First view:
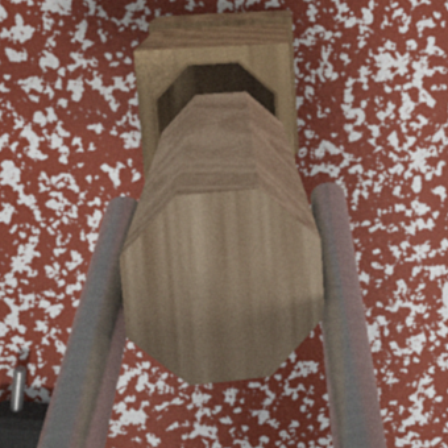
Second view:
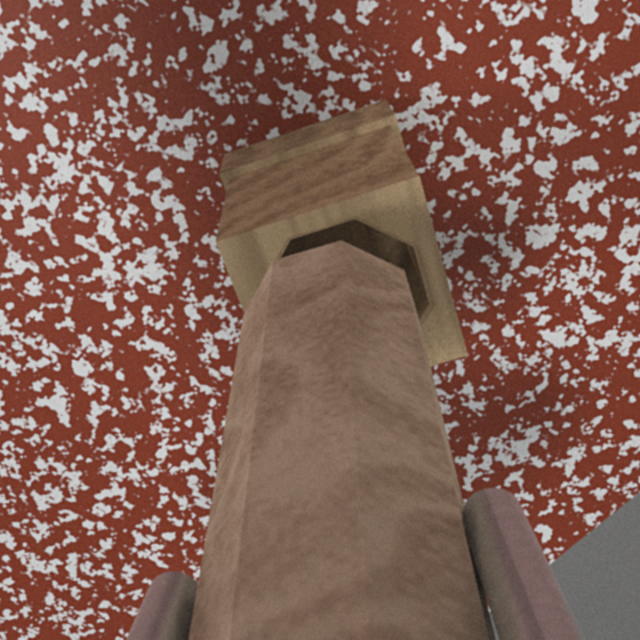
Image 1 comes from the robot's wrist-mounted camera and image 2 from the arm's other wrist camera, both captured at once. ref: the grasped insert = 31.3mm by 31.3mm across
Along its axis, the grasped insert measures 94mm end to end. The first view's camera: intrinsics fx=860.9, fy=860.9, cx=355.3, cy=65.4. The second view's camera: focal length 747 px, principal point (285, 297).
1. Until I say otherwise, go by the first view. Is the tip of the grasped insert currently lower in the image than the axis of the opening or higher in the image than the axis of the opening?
Lower
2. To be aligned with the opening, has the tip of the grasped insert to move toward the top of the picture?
Yes
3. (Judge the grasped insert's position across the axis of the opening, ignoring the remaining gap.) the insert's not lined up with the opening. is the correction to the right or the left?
to the left
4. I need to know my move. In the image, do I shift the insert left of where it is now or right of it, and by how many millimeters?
Left of it, 2.9 mm
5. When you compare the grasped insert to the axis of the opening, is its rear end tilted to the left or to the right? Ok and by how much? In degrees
Right, 3.1°
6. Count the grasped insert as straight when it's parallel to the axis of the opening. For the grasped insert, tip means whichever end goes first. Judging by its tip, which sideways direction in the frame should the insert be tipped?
Right
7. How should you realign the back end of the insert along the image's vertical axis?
Tilt it down
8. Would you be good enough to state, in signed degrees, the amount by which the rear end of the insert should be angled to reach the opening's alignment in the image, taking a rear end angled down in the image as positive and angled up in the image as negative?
+2.4°
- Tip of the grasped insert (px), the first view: (224, 151)
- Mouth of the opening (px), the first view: (216, 121)
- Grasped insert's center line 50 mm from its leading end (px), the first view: (224, 206)
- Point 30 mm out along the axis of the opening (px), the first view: (209, 150)
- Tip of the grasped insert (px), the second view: (332, 321)
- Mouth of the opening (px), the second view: (346, 300)
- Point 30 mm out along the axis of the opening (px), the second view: (359, 375)
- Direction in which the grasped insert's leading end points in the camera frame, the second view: [0.04, -0.48, 0.88]
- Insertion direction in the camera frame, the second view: [0.00, -0.43, 0.90]
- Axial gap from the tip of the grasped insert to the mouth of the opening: 15.8 mm
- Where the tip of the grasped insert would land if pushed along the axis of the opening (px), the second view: (327, 286)
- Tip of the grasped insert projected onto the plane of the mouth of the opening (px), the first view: (227, 136)
